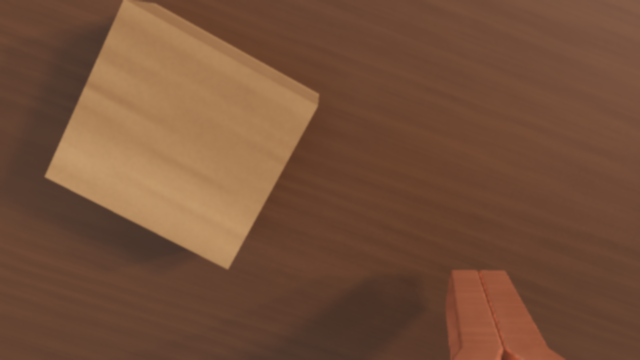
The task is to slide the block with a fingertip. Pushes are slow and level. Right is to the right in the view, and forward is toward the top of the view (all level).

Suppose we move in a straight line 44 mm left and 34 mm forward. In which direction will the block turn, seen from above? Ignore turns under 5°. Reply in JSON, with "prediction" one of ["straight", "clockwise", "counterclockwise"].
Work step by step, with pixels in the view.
The push goes from (474, 289) to (239, 114).
In the view, it goes mostly left.
The center of mass is at (190, 132). Projected to the push's height, it's at (184, 137).
The push's line passes above the center of mass.
Pushing left, above the center of mass, turns it counterclockwise.
Answer: {"prediction": "counterclockwise"}
